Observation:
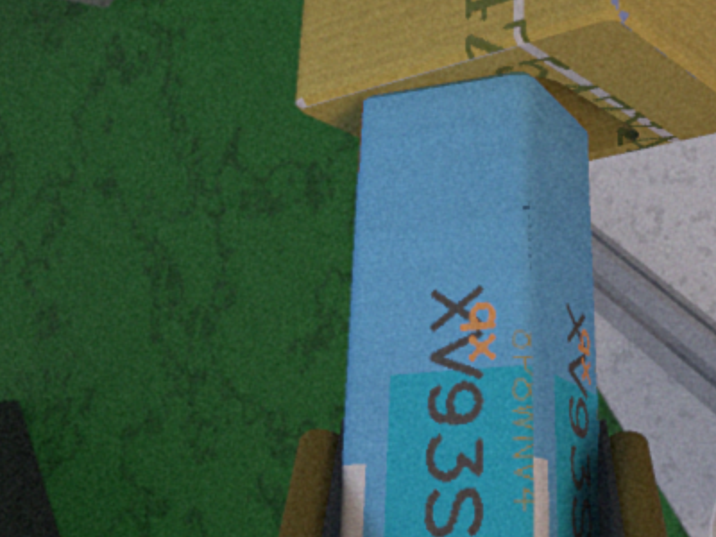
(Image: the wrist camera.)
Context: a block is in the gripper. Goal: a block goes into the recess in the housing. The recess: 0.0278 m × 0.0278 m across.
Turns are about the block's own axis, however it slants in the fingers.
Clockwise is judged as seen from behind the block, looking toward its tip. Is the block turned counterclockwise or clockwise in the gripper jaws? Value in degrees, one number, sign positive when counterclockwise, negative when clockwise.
24
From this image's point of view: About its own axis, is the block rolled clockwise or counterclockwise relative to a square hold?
counterclockwise
